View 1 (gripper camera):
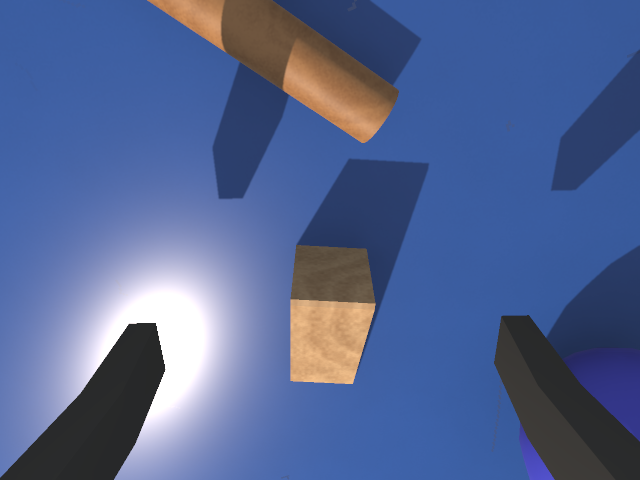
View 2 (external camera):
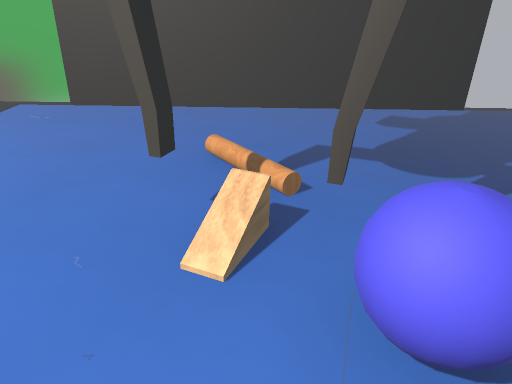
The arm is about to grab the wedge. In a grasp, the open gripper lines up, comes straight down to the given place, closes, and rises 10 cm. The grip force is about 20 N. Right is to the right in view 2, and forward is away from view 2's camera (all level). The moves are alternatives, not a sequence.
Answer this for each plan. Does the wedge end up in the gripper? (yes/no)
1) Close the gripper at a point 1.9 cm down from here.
yes
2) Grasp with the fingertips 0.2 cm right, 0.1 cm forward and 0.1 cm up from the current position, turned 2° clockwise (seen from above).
no
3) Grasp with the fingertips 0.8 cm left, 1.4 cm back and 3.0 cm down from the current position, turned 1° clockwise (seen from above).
yes
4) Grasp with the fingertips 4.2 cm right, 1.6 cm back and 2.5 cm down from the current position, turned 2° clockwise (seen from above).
no
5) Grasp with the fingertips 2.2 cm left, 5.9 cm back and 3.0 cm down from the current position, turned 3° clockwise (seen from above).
no
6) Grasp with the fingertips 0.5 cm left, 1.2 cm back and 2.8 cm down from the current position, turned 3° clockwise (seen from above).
yes
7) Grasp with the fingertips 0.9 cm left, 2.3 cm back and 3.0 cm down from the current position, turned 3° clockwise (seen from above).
yes
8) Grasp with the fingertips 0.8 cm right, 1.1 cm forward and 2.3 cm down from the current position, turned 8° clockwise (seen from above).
yes
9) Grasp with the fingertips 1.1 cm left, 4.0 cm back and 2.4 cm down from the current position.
no
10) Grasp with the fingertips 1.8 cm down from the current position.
yes
